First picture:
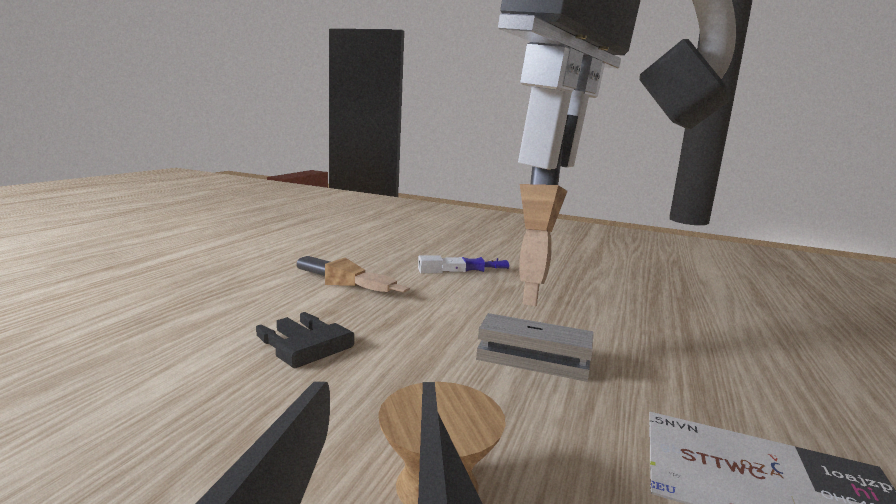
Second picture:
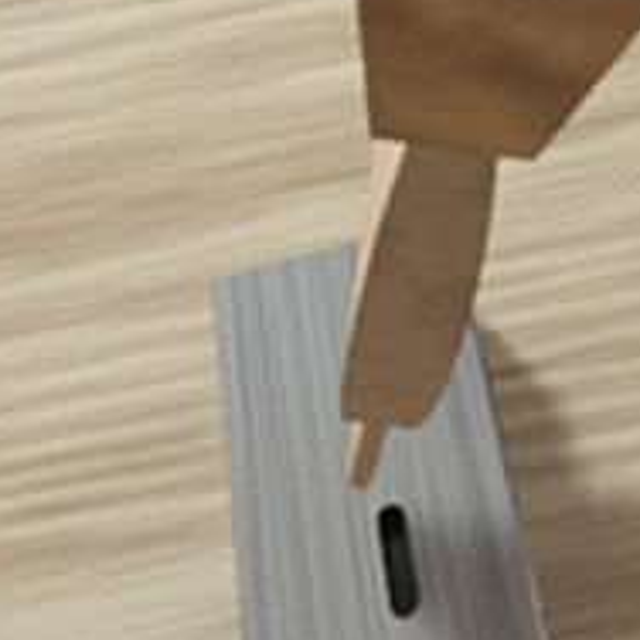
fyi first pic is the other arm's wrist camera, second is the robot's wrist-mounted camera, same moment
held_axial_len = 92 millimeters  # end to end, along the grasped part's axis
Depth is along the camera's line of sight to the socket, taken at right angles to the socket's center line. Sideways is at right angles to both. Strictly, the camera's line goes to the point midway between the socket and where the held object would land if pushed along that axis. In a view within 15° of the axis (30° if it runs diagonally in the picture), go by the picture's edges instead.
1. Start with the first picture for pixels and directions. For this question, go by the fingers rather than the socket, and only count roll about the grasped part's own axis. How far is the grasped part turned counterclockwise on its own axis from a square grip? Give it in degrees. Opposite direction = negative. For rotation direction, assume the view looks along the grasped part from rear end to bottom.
2

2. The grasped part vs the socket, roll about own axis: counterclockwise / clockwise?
clockwise

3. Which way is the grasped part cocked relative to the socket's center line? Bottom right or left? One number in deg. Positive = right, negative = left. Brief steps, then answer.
Bottom at (529, 305)
50 mm back along its center line: (541, 209)
If it were straight, that would be at (540, 210)
The difference has a component of 0.4 px right
At about 2.0 px/mm, that's 0.4 / 2.0 = 0.2 mm
Its rear end leans asin(0.2 / 50) = 0° that way
So: 0

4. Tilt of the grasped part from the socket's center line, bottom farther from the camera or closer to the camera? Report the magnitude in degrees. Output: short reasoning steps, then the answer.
If it were straight, the grasped part would be seen about 69° from end-on
It's seen about 86° from end-on
Its rear end leans 86 - 69 = 17° farther from the camera, so its bottom points closer to the camera
So: 17° closer

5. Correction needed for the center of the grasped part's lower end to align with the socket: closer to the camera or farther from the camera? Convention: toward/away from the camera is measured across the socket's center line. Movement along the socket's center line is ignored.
closer

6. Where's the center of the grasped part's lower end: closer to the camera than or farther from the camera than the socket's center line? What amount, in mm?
0.7 mm farther
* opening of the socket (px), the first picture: (534, 328)
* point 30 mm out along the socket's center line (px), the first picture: (541, 273)
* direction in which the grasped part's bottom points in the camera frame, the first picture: [-0.12, 0.99, -0.03]
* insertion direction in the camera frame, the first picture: [-0.06, 0.96, 0.27]
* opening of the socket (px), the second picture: (397, 559)
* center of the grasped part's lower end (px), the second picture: (365, 437)
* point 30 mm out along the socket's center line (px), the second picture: (317, 377)
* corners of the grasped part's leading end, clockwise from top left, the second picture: (359, 385), (384, 388), (371, 493), (344, 490)
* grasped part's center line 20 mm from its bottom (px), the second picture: (407, 272)
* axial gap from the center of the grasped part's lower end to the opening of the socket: 12.1 mm
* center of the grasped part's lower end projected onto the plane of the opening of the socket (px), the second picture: (392, 504)
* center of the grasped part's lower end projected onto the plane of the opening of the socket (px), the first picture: (527, 326)
